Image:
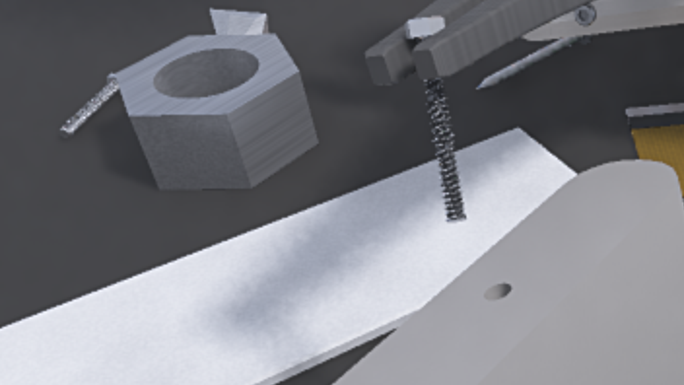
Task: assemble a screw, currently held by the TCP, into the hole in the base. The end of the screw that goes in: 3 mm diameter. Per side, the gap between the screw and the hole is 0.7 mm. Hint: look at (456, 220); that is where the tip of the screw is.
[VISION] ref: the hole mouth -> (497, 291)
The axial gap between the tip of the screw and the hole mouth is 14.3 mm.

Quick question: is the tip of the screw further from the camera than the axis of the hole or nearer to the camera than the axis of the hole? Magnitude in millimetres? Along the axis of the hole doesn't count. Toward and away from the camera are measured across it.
3 mm nearer
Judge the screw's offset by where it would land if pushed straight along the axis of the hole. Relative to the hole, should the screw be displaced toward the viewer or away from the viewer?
Away from the viewer
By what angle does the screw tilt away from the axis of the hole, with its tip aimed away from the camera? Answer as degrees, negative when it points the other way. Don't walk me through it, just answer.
-18
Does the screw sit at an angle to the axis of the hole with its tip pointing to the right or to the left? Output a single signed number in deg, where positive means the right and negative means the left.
-11
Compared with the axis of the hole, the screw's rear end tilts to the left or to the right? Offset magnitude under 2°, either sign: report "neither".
right
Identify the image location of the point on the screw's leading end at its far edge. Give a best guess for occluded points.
(455, 219)
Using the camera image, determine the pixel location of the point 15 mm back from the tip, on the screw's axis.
(438, 111)
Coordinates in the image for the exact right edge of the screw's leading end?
(467, 219)
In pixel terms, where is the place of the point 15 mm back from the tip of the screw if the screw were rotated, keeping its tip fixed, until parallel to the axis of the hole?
(418, 122)
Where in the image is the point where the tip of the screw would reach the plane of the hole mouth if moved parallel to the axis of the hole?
(489, 304)
